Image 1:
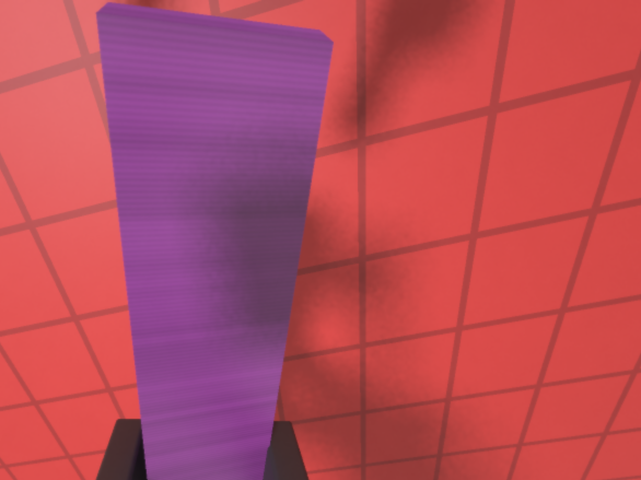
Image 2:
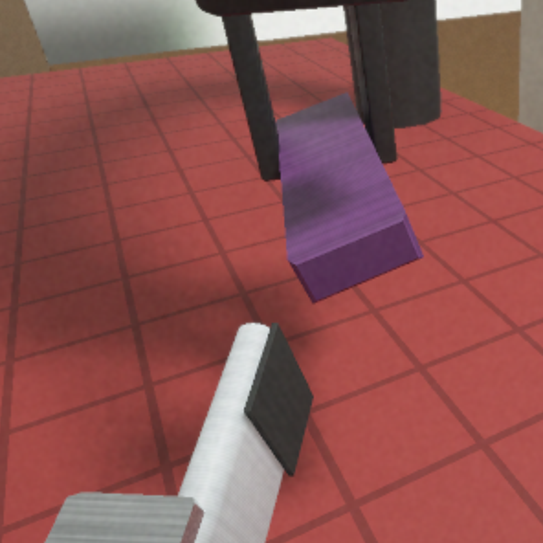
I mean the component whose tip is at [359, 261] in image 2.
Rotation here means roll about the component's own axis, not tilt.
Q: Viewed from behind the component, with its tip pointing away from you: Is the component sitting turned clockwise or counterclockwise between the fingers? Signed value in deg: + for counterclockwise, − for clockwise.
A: -14

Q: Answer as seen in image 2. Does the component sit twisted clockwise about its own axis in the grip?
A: No
